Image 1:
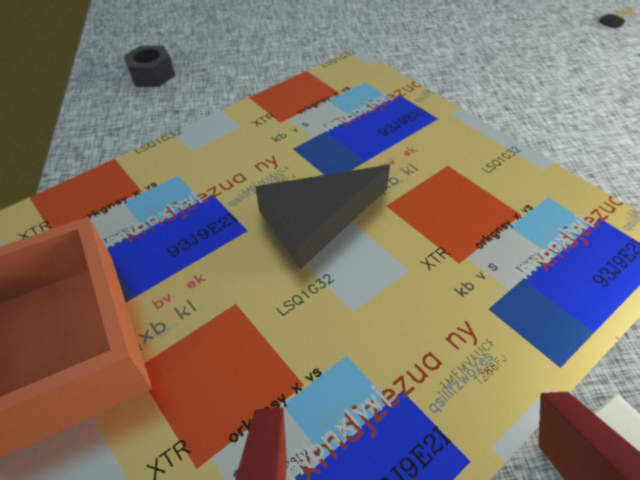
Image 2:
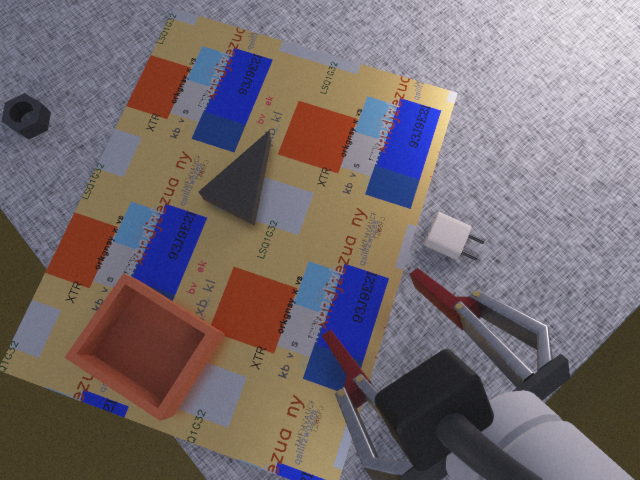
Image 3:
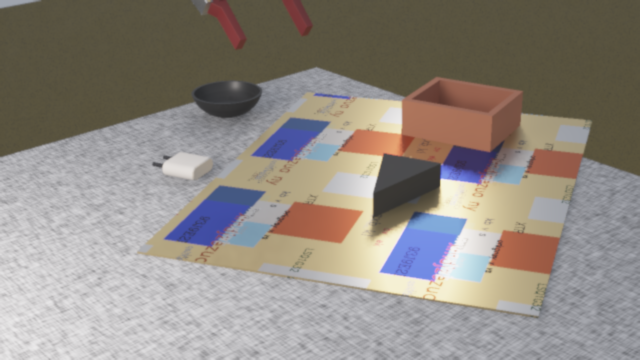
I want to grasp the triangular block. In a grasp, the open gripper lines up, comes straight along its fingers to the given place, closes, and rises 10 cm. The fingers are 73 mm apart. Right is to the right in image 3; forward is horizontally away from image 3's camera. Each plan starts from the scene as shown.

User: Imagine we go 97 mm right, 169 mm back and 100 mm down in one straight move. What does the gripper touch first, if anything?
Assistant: The triangular block

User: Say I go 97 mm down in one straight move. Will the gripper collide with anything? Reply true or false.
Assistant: false

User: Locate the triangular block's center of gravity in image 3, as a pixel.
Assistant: (399, 181)
